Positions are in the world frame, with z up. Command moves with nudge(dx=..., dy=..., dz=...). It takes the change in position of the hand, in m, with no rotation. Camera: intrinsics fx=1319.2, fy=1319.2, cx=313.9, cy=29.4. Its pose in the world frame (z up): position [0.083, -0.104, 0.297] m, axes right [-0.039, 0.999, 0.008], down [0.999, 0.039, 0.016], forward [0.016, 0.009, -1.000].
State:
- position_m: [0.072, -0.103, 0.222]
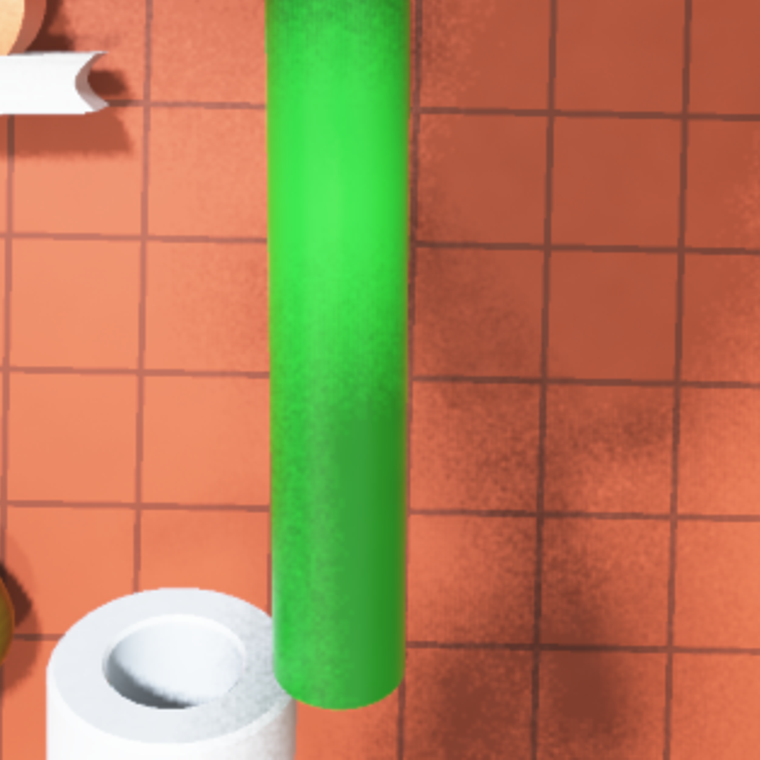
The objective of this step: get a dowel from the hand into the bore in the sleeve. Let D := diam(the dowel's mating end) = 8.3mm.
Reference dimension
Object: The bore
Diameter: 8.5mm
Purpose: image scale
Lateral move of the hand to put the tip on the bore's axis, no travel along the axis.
nudge(dx=0.000, dy=-0.010, dz=0.000)

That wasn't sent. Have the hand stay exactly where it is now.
nudge(dx=0.000, dy=0.000, dz=0.000)
